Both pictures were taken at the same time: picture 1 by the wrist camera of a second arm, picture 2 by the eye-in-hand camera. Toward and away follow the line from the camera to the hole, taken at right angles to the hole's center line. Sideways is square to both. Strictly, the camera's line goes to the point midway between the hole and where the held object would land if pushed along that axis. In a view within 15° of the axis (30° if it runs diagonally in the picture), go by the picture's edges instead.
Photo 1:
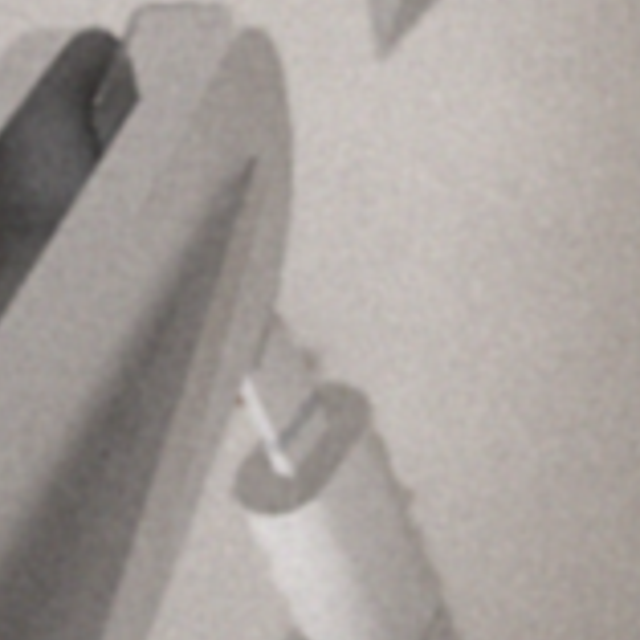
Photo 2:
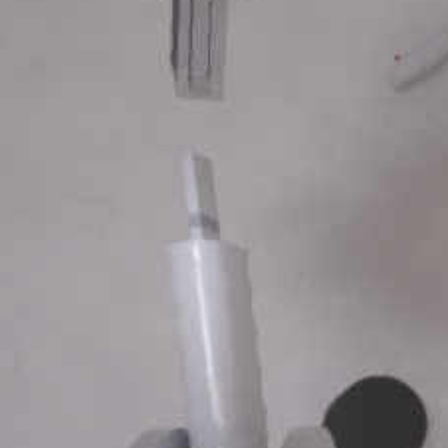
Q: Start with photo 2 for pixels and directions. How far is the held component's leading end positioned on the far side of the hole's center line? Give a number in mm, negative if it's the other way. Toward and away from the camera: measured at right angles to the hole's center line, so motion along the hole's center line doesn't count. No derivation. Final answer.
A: +5

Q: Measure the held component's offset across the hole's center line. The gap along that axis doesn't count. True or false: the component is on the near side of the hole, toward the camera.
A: False

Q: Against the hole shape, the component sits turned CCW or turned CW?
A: CCW
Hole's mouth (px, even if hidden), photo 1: [229, 320]
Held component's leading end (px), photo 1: [255, 338]
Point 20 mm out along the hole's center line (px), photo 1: [276, 508]
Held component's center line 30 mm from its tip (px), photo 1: [366, 586]
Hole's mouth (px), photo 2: [198, 86]
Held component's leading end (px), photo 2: [196, 156]
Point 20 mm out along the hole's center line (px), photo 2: [194, 247]
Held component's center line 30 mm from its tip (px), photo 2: [224, 391]
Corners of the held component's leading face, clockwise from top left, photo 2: [180, 152], [191, 150], [211, 160], [201, 163]
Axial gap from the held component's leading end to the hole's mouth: 7 mm
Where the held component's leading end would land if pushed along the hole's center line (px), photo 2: [198, 101]
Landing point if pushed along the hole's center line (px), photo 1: [238, 266]

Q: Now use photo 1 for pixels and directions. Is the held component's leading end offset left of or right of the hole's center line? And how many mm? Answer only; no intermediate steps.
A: Right, 1 mm
